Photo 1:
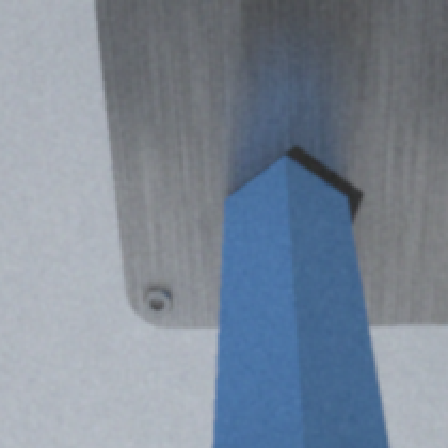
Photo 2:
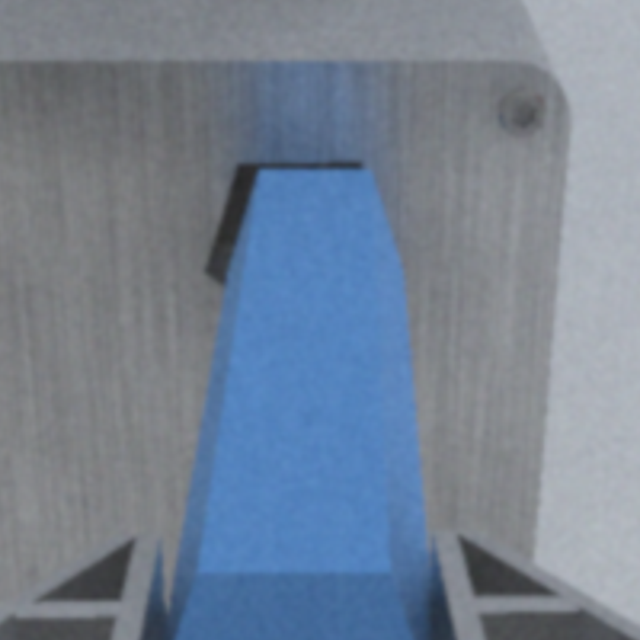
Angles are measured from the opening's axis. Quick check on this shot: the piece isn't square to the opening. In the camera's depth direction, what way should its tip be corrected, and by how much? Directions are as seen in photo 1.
Away from the camera, 2°

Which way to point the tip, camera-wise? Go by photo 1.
Away from the camera.

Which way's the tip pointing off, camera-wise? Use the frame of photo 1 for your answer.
Toward the camera.

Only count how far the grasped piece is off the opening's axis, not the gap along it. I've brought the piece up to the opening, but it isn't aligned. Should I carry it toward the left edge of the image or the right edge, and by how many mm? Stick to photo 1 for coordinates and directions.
The right edge, 1.8 mm
